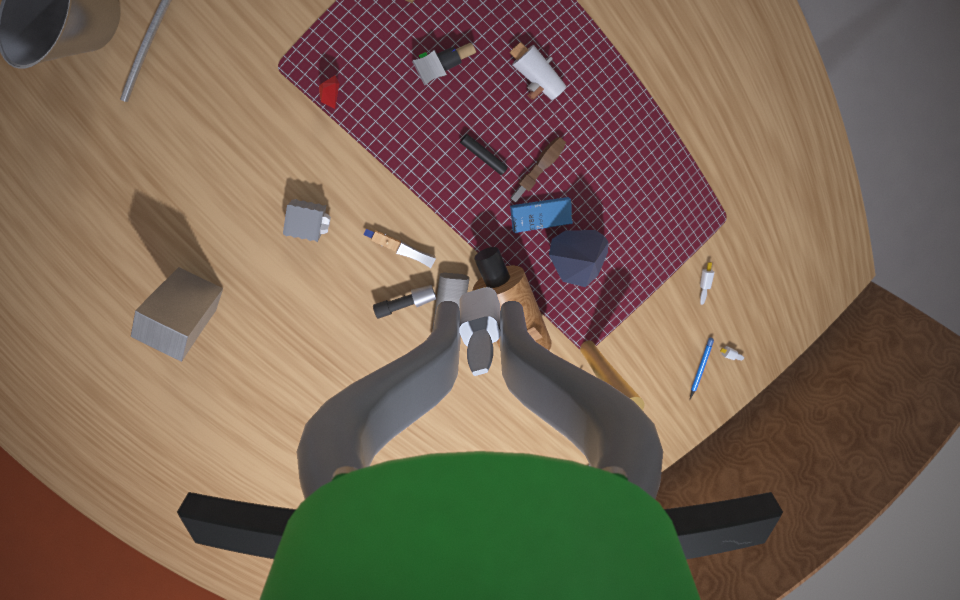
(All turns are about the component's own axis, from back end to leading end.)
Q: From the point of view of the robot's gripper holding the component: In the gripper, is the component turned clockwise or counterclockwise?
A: Counterclockwise
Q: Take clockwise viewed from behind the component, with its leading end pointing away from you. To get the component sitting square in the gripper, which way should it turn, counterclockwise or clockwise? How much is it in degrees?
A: Clockwise, 18 degrees
